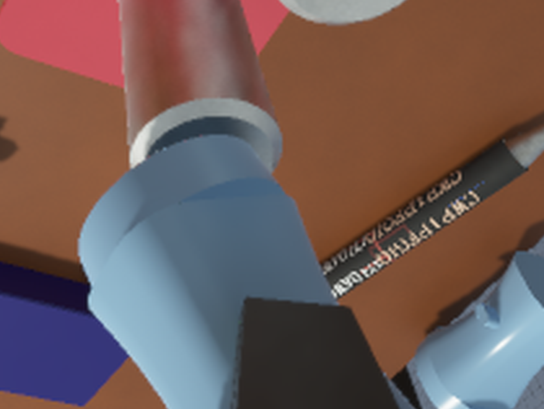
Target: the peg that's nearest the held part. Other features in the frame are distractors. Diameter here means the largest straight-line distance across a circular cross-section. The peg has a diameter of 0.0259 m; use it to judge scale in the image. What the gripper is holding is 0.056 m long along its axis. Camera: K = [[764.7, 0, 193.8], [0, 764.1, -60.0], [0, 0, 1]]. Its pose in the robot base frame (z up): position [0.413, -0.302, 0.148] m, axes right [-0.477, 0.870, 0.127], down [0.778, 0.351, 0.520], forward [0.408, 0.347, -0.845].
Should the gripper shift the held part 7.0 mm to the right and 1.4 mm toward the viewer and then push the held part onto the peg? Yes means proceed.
No. Tilt the held part's rear end 20° to the left and 7° toward the viewer, pivoting on its leading end. Then make that move, and guide it straight on.

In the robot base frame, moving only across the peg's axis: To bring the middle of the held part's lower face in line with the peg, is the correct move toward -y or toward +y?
+y

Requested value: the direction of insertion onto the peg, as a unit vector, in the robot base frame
[0.00, 0.00, -1.00]

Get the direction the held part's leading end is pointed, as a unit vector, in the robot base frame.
[0.10, -0.35, -0.93]

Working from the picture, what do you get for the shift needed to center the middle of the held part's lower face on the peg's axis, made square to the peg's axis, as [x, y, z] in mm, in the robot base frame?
[-5.1, 4.9, 0.0]
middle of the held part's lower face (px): [172, 208]
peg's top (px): [208, 164]
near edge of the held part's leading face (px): [165, 146]
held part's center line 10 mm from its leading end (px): [202, 259]
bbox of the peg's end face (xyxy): [143, 116, 273, 208]
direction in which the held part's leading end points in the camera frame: [-0.47, -0.53, 0.70]
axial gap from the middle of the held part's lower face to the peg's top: 6.3 mm
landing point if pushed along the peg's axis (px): [168, 177]
